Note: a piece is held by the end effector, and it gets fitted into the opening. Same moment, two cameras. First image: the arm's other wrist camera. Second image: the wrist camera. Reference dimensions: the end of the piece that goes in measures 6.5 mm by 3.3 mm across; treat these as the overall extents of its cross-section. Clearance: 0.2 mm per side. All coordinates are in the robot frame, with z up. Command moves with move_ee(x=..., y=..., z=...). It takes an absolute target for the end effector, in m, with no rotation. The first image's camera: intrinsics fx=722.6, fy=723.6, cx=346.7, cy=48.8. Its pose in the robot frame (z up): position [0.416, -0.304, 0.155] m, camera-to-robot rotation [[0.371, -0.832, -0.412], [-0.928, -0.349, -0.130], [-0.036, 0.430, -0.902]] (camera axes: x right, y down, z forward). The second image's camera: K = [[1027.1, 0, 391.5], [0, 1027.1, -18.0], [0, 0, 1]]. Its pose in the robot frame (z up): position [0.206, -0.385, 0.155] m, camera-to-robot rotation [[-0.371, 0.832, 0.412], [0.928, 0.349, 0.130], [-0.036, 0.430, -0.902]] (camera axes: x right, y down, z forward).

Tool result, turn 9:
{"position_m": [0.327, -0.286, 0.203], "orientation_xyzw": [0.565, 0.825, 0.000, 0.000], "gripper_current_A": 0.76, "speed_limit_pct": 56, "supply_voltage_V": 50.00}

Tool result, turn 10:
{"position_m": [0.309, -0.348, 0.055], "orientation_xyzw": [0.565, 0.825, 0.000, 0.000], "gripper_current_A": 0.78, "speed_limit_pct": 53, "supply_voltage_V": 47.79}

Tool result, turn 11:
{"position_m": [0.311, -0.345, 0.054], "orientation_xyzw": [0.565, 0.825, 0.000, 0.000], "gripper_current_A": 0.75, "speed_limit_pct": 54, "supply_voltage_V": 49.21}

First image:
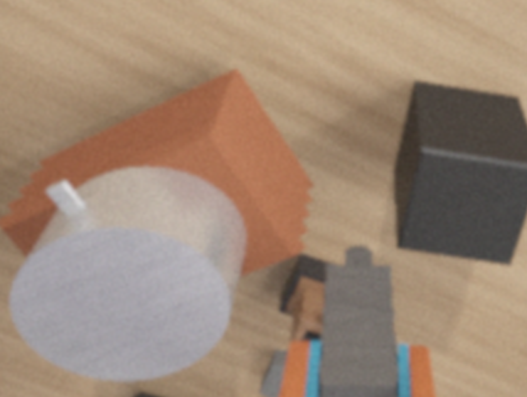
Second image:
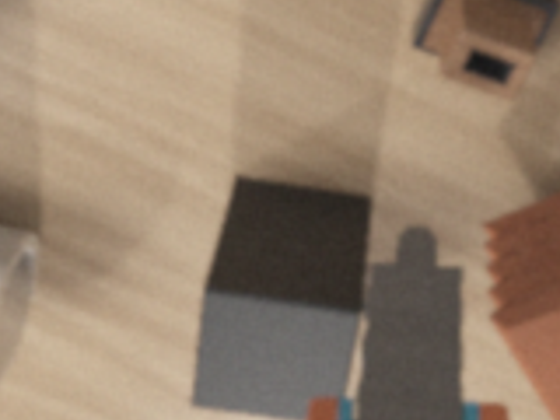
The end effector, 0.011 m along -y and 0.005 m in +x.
move_ee(x=0.316, y=-0.356, z=0.054)

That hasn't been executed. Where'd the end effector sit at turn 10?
[0.309, -0.348, 0.055]

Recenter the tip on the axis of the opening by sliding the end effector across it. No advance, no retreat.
move_ee(x=0.279, y=-0.347, z=0.054)
